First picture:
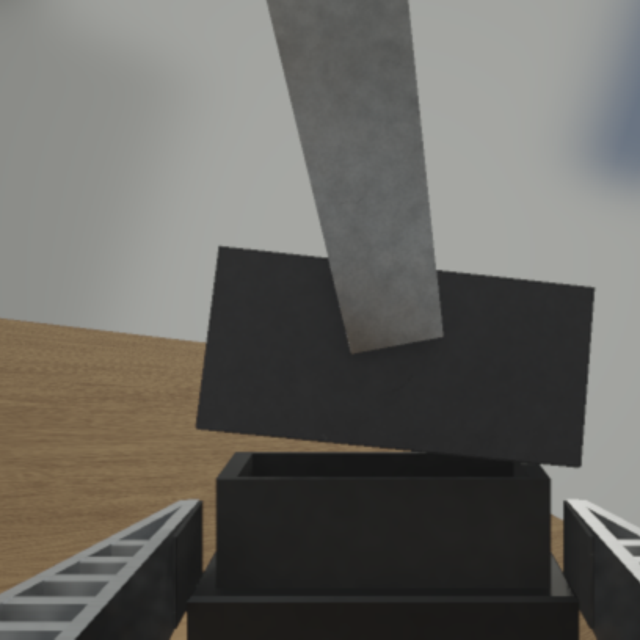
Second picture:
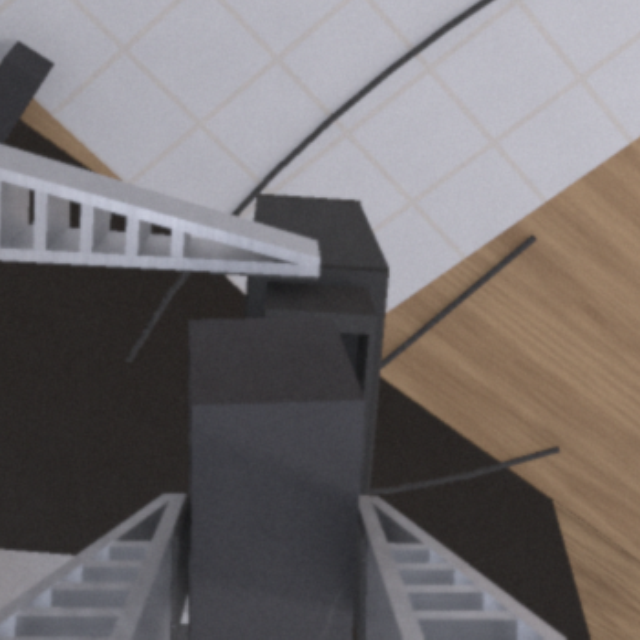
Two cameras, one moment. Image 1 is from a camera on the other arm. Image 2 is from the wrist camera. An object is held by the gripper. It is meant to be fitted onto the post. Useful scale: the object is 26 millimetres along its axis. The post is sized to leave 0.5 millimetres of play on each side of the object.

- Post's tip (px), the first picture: [383, 464]
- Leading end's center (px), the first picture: [385, 440]
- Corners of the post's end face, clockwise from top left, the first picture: [235, 451], [530, 451], [551, 479], [215, 479]
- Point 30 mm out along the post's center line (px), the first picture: [383, 279]
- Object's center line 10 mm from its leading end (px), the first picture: [392, 374]
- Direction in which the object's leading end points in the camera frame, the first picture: [-0.10, 0.99, -0.11]
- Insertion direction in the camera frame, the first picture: [0.00, 1.00, 0.00]
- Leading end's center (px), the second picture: [257, 481]
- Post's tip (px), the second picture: [309, 466]
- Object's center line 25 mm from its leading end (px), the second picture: [273, 590]
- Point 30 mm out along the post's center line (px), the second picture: [316, 569]
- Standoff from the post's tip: 5.7 mm
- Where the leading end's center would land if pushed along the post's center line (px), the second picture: [257, 465]
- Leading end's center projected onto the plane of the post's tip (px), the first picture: [385, 478]
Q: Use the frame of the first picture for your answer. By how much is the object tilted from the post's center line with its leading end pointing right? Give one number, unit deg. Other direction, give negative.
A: -6.0
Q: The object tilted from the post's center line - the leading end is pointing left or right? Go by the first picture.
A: Left
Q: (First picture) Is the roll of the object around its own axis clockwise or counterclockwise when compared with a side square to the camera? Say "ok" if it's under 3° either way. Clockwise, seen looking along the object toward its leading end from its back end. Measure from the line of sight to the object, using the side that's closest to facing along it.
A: Counterclockwise
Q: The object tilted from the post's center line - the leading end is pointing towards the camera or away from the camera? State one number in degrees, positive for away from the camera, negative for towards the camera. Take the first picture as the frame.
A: -6.6
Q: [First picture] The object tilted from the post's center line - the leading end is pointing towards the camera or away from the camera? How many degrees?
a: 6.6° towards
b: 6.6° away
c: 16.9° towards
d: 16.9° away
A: a
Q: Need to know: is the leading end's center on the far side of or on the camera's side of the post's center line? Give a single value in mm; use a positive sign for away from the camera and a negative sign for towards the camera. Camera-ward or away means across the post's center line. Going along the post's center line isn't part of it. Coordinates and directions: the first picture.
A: -8.2
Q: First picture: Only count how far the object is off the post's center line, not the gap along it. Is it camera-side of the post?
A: Yes.
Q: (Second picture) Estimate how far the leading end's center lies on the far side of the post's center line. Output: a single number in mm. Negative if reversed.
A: -0.3
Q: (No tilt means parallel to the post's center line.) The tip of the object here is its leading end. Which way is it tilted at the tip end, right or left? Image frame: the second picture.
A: left
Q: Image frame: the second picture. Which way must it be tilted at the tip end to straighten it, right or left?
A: right
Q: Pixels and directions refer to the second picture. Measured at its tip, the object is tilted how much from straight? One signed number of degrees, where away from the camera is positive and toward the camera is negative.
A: -6.5°
